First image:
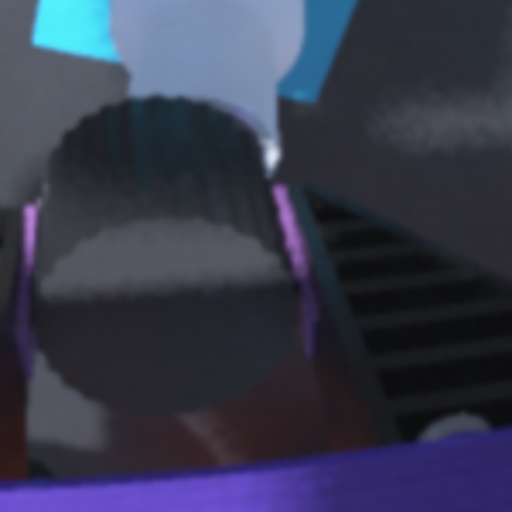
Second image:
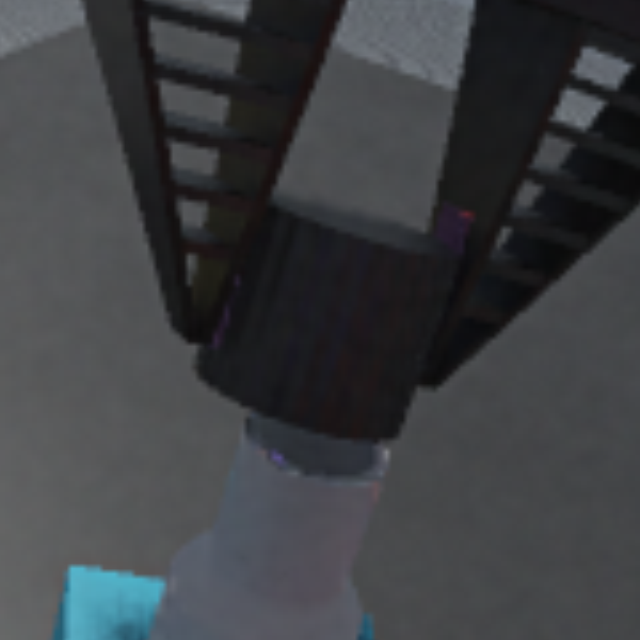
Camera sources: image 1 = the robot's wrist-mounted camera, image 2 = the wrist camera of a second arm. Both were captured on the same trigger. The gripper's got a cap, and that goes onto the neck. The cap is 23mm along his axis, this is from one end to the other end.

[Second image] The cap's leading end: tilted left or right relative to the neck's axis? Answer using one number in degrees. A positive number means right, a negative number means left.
-1

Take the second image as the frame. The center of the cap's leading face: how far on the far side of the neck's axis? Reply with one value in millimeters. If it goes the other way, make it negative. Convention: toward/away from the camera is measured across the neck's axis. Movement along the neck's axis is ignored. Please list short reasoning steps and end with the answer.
The second image: leading end at (297, 397), neck at (318, 440)
The first image: leading end at (155, 193), neck at (199, 154)
Let g be the gap along the axis, d the offset away from the second image's camera, and s the offset to the right in the second image
s ≈ -4.1 mm
In the second image it looks 4.2 mm out along the axis: 0.87 g + 0.49 d + 0.01 s = 4.2
In the first image it looks 4.8 mm out along the axis: 0.69 g - 0.65 d + 0.32 s = 4.8
Solving: g = 6.4 mm, d = -2.6 mm
So: -2.6

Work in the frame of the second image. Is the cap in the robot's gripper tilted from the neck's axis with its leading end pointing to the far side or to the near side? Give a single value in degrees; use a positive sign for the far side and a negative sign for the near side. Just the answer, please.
-13

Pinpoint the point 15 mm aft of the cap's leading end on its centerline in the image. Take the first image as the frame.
(162, 274)

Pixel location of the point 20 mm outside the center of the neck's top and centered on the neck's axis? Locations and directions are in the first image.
(191, 284)

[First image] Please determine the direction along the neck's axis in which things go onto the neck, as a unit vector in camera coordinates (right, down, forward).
[0.04, -0.61, 0.80]

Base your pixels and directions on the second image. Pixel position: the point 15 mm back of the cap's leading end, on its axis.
(334, 282)

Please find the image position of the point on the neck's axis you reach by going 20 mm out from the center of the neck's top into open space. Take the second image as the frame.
(363, 301)

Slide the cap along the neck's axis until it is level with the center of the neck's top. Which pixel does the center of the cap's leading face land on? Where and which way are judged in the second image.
(283, 440)

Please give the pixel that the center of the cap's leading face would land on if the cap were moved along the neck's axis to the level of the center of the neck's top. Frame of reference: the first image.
(158, 155)

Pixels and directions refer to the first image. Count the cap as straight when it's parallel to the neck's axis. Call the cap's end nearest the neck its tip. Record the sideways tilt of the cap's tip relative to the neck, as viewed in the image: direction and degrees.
Left, 6°

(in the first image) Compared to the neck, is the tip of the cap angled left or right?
Left.
